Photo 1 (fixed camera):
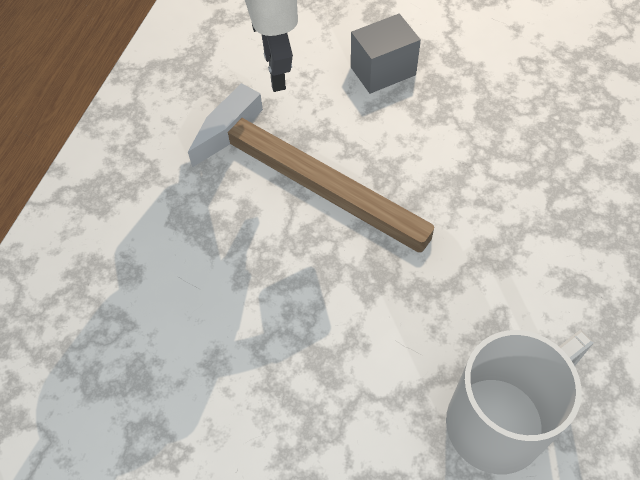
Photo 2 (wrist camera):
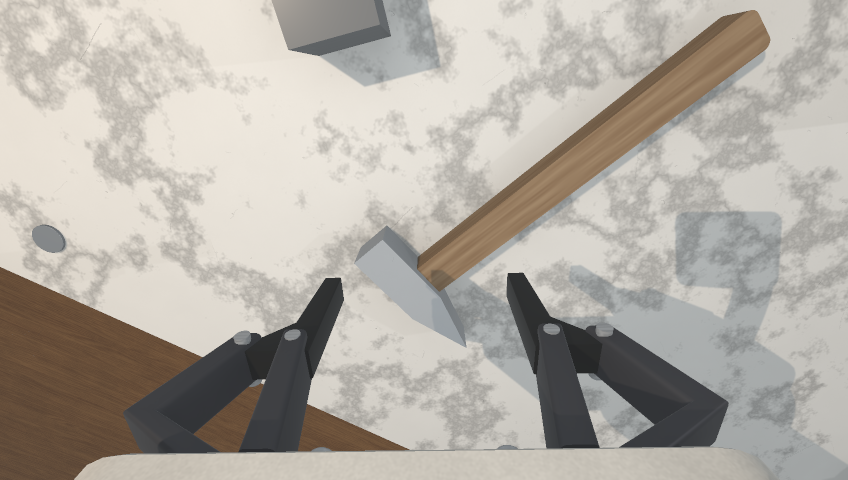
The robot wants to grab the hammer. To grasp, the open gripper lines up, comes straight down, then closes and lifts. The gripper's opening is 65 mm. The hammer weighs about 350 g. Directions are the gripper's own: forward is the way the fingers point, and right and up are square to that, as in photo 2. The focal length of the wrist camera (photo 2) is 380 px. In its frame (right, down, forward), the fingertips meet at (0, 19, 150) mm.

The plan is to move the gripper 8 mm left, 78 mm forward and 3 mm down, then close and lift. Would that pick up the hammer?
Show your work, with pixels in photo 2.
Open fingertips: (358, 226) and (468, 223)
Their height above the table: 13 mm
Way in: a finger hits the hammer at (469, 233).
Answer: No.

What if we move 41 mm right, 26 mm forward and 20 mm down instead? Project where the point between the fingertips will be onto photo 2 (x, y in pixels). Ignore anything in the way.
(513, 293)

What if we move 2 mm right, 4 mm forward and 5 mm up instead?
(428, 270)

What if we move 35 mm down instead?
(427, 357)

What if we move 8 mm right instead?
(445, 286)
